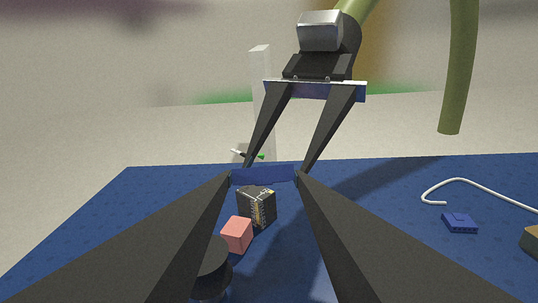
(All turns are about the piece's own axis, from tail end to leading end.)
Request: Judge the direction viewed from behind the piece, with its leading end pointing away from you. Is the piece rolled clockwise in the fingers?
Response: No
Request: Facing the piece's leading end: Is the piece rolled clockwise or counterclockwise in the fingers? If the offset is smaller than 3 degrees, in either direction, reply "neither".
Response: Clockwise
